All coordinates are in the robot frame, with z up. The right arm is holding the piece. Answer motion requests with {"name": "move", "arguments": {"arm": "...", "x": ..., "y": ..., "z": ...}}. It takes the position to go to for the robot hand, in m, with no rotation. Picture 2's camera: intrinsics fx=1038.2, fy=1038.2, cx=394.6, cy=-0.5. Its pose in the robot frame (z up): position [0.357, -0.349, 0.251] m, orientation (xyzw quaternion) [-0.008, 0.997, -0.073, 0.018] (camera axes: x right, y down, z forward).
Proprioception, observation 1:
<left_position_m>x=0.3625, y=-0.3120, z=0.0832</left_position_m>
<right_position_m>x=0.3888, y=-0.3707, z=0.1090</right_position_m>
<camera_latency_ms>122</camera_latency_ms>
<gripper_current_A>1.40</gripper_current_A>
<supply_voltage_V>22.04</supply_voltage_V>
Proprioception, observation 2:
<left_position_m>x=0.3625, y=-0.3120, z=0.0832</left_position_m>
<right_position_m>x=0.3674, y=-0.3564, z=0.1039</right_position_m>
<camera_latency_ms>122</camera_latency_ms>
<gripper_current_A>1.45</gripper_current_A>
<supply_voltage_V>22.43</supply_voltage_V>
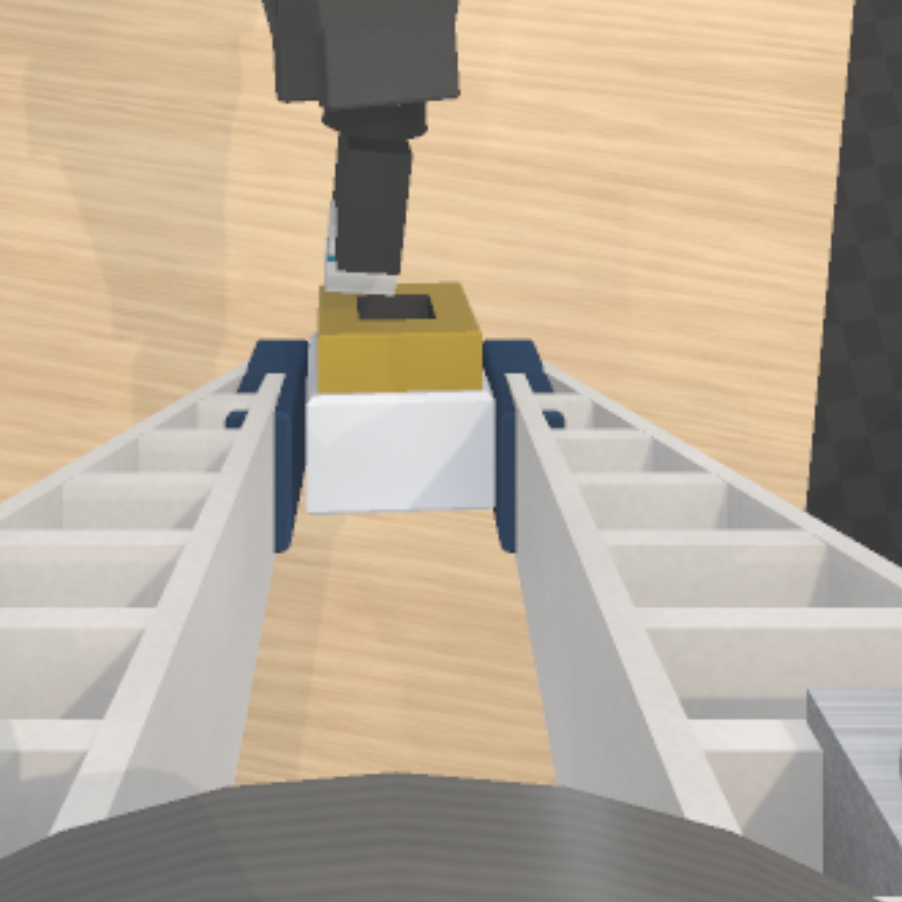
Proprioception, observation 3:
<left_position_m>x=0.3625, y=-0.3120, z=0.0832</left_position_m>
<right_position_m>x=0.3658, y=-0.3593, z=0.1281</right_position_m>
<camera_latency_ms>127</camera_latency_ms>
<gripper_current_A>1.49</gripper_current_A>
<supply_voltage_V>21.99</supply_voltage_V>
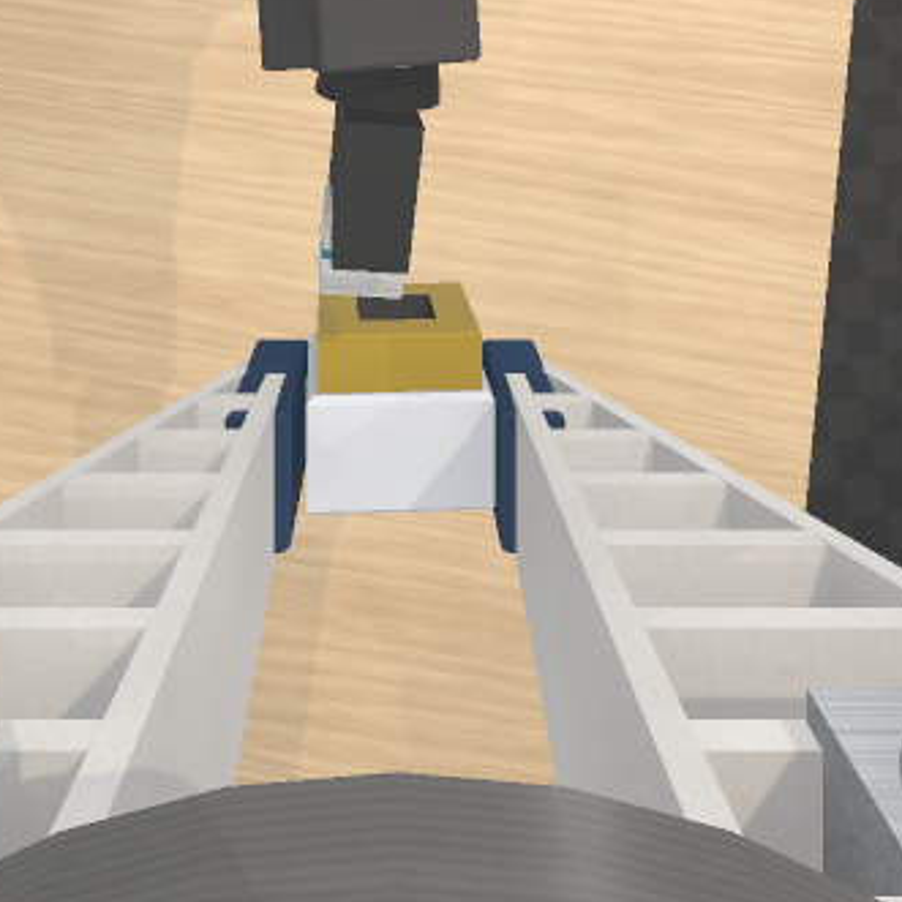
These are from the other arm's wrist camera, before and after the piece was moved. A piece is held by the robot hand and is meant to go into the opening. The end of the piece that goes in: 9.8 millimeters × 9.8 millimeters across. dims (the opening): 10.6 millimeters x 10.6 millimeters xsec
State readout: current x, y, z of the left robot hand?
x=0.3625, y=-0.3120, z=0.0832
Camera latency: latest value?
127 ms
